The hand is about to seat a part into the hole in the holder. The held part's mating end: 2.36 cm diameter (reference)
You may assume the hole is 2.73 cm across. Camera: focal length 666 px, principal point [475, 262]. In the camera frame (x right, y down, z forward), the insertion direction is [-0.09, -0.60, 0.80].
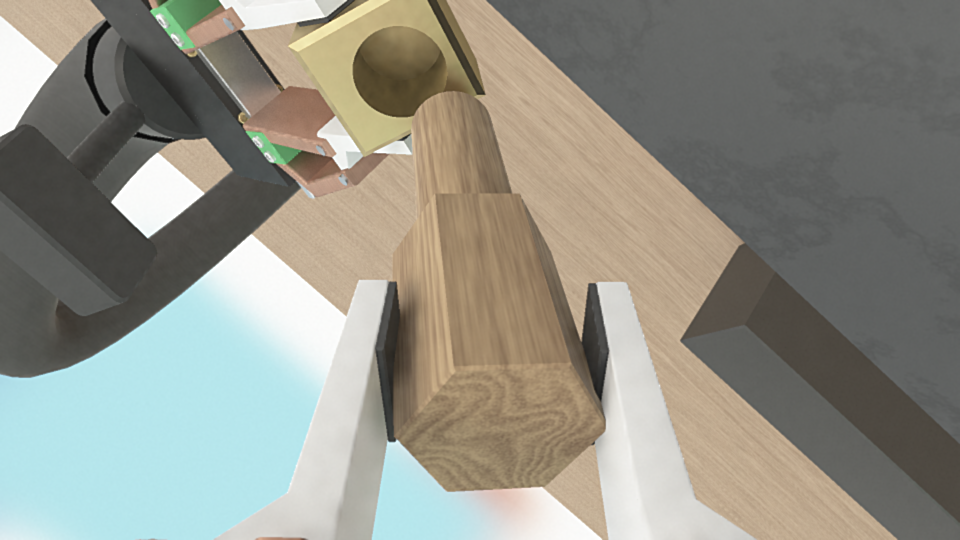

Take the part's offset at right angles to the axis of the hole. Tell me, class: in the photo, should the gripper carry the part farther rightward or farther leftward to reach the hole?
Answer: It should carry it farther leftward.
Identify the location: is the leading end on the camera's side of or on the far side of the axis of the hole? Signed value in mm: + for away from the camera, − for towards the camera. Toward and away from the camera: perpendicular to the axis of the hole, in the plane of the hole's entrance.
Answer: +14
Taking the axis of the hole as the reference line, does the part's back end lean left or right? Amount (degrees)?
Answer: right, 1 deg
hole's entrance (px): [400, 73]
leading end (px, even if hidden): [451, 126]
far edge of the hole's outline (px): [404, 117]
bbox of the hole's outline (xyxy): [352, 26, 447, 117]
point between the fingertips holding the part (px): [491, 329]
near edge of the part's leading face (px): [449, 95]
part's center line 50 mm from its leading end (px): [467, 219]
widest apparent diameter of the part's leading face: 67 px
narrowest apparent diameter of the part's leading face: 61 px
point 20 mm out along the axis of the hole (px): [400, 101]
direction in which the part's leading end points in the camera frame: [-0.10, -0.60, 0.80]
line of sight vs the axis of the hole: 21 deg
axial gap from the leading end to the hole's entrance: 7 mm
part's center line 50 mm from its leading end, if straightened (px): [464, 219]
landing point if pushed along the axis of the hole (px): [449, 116]
